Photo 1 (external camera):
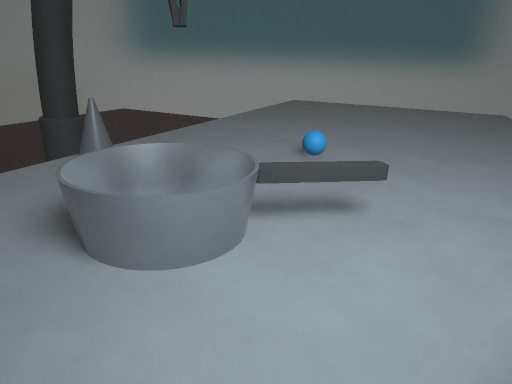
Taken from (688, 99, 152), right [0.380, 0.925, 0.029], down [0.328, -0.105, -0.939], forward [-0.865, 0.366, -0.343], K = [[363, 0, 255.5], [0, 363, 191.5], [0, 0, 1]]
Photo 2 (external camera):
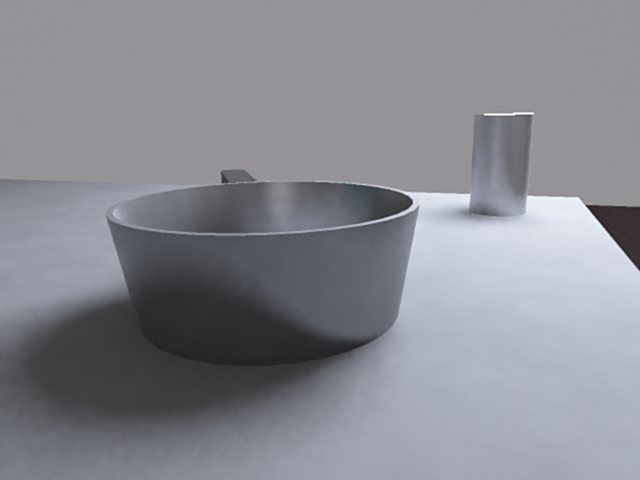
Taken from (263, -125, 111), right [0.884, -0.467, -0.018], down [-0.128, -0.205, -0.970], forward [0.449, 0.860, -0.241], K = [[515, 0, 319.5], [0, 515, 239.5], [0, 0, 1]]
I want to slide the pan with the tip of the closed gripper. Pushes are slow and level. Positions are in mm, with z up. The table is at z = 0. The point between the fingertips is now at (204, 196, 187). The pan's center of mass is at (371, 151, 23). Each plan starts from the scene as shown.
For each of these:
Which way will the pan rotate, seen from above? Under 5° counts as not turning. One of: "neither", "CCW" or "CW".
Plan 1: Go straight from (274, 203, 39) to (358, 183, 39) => CW
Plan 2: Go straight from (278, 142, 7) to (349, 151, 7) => neither
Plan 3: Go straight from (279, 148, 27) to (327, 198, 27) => CW
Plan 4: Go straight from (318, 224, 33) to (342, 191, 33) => neither
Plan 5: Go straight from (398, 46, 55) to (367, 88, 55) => CW
